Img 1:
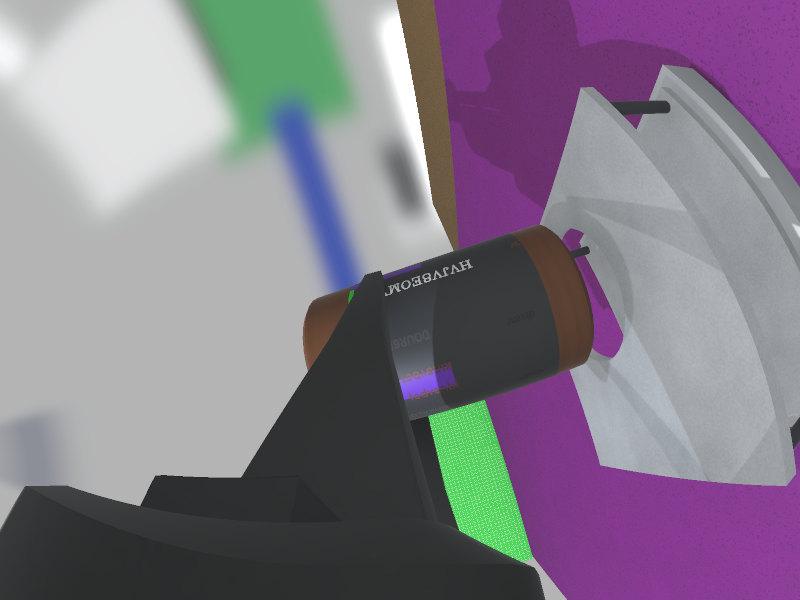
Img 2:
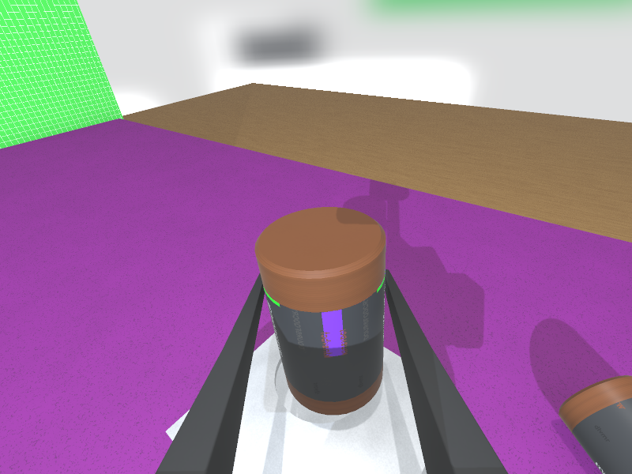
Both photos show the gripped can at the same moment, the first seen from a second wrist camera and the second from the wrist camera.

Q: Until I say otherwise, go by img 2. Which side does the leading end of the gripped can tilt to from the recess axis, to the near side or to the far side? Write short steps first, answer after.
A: If it were straight, the gripped can would be seen about 31° from end-on
It's seen about 36° from end-on
Its back end leans 36 - 31 = 5° to the far side, so its leading end points to the near side
So: near side
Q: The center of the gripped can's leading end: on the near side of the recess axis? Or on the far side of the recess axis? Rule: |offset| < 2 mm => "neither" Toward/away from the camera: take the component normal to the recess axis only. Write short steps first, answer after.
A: Img 2: leading end at [334, 369], recess at [321, 374]
Img 1: leading end at [561, 294], recess at [582, 296]
Let g be the gap along the axis, d the offset away from img 2's camera, and s the offset to the right in img 2
s ≈ 8.1 mm
In img 2 it looks 2.3 mm out along the axis: 0.5 g + 0.87 d - 0.03 s = 2.3
In img 1 it looks 7.8 mm out along the axis: 0.88 g + 0.39 d - 0.28 s = 7.8
Solving: g = 13.6 mm, d = -4.9 mm
So: near side
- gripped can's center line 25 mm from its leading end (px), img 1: [502, 314]
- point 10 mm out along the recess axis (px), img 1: [563, 303]
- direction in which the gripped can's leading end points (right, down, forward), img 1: [0.94, -0.31, -0.14]
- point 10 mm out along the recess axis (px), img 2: [320, 365]
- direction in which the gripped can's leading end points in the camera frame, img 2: [0.10, 0.84, 0.53]
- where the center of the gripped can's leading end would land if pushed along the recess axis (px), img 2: [334, 381]
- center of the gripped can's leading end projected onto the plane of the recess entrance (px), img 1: [588, 284]
